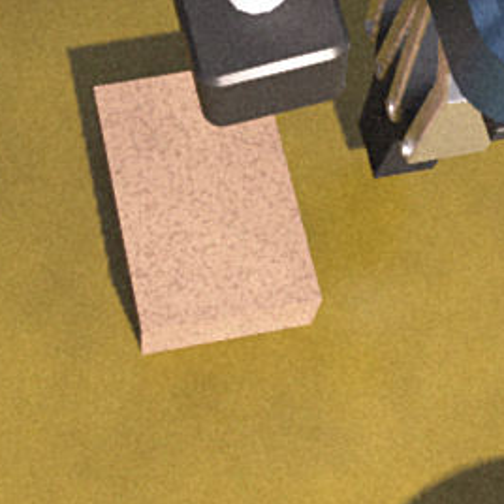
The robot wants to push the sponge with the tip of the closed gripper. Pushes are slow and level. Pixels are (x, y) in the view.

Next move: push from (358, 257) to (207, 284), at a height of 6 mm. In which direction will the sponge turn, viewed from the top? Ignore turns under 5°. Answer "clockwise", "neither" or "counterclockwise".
clockwise
